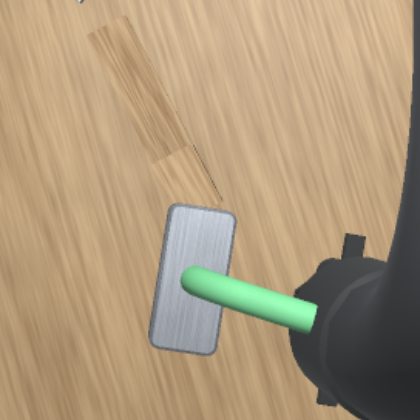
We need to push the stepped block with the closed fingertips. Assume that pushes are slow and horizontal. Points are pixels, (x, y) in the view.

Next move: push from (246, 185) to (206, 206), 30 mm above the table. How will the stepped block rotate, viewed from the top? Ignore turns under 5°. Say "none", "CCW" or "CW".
CW
